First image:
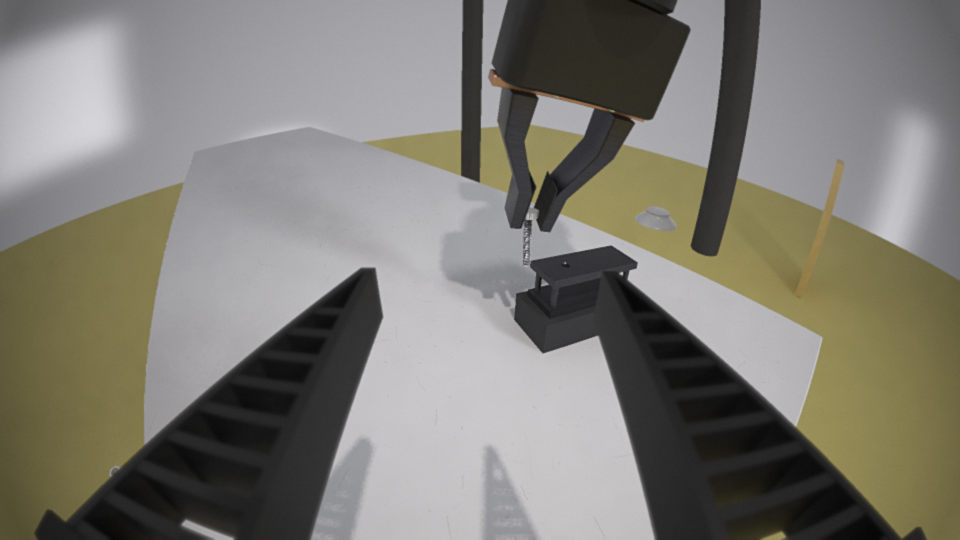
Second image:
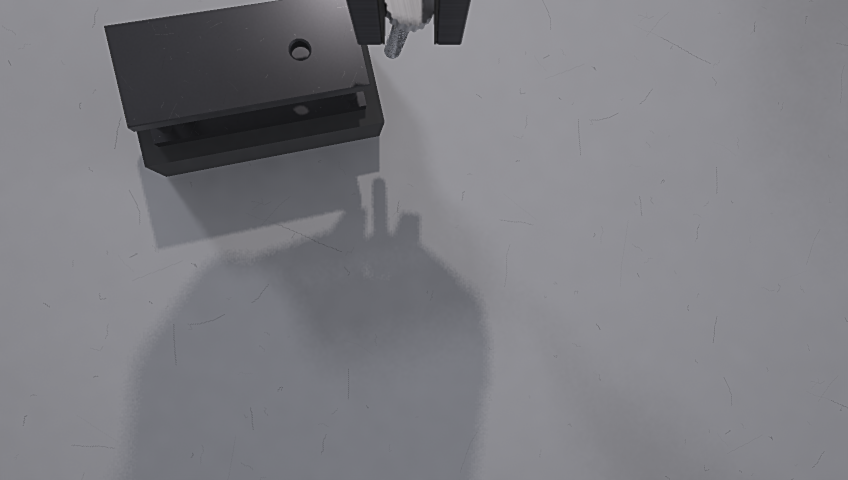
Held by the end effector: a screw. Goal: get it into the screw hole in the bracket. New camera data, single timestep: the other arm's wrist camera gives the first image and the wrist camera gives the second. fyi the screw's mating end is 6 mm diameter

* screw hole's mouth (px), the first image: [565, 265]
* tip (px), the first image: [526, 264]
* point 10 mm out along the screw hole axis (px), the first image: [567, 253]
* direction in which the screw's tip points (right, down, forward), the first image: [0.01, 0.89, 0.45]
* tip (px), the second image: [392, 50]
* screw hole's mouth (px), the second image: [300, 49]
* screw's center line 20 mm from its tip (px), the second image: [400, 29]
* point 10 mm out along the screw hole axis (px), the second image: [298, 38]
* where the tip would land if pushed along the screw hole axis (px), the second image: [391, 53]
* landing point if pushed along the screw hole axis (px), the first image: [525, 268]

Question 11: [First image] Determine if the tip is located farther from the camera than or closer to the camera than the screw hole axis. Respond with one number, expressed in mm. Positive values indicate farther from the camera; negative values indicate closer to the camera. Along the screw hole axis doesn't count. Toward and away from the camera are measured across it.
-12.4

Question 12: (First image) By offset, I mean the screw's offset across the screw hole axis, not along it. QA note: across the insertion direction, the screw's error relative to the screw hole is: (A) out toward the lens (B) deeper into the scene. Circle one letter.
A

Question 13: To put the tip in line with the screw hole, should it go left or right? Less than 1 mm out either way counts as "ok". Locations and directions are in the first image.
right

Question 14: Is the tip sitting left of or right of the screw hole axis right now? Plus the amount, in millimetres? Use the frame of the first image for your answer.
29.2 mm left

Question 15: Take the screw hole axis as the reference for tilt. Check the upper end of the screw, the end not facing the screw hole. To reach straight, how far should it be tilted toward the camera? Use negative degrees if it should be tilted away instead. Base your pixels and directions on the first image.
2°

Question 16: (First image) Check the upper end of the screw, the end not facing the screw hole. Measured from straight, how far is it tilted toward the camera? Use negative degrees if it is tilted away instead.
-2°

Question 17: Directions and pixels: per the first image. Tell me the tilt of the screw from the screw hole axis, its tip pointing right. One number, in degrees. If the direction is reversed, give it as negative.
2

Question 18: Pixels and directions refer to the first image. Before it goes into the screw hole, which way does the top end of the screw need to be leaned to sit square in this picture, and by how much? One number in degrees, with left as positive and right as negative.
-2°
